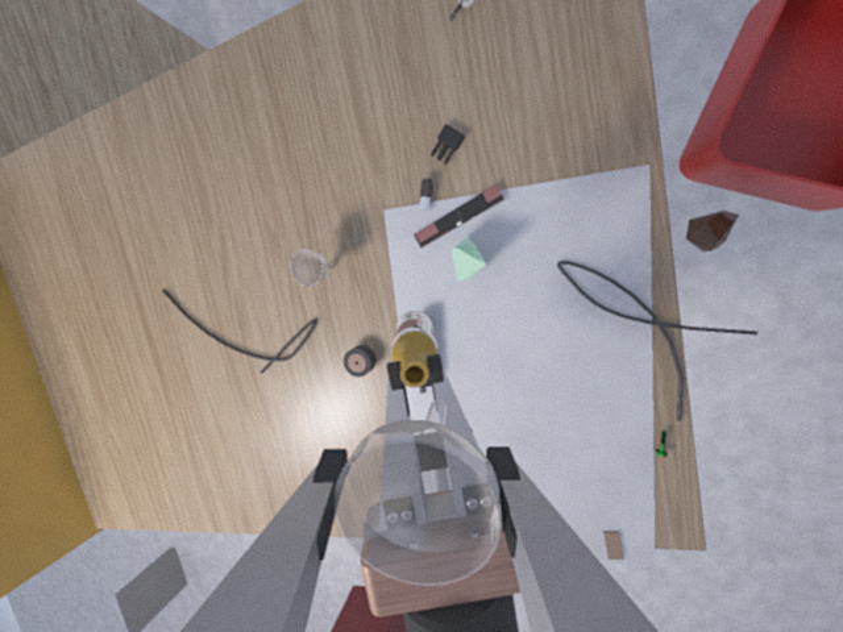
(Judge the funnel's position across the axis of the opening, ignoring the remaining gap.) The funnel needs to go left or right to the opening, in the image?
Left
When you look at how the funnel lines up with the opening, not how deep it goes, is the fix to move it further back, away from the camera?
No
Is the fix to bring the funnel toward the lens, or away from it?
Toward the lens, 3.2 mm.
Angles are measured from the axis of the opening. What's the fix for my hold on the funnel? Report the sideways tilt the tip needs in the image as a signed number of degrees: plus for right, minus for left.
-10°
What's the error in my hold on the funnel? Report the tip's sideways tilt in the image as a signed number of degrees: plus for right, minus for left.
10°
